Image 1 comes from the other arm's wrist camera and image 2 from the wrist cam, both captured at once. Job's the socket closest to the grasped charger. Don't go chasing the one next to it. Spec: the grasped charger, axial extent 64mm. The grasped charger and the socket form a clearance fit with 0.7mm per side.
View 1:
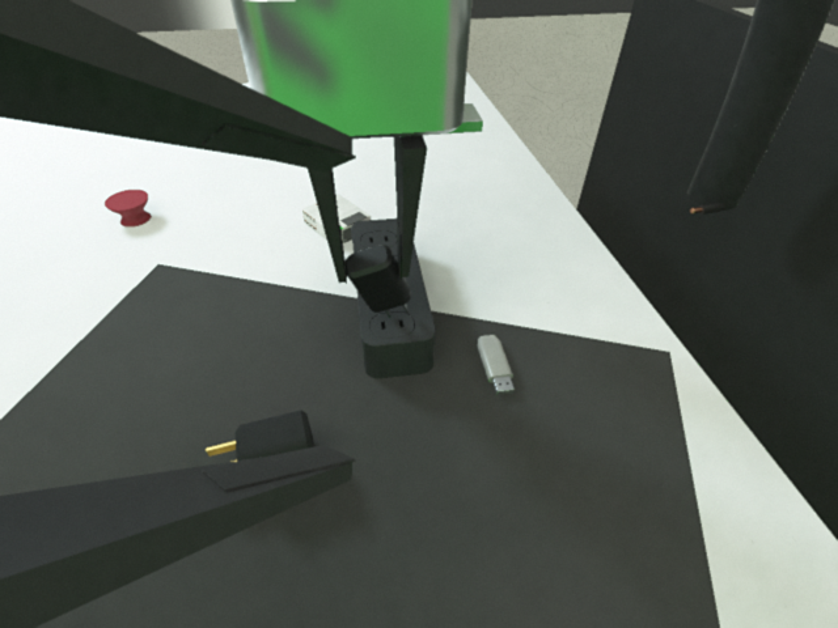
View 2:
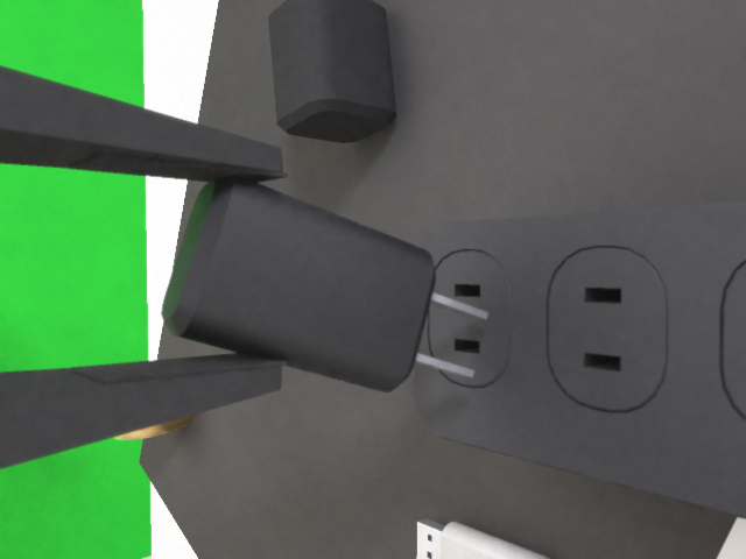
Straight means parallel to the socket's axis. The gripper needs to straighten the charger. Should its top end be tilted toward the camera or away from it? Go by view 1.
away
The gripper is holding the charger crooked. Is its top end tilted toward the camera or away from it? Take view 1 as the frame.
toward
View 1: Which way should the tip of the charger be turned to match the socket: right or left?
Left
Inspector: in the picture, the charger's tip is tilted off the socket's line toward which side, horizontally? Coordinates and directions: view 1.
Right
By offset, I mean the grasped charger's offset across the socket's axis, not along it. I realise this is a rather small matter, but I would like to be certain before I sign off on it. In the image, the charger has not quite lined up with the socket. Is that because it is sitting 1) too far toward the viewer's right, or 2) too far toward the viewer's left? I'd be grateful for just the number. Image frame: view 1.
1
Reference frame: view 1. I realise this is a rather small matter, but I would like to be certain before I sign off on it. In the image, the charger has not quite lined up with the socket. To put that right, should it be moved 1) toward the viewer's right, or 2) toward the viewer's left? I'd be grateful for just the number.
2
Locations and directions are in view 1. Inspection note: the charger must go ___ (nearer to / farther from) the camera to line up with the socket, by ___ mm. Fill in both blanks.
Nearer to, 7.1 mm
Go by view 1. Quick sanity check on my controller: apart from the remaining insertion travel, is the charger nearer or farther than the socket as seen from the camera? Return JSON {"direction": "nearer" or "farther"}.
{"direction": "farther"}
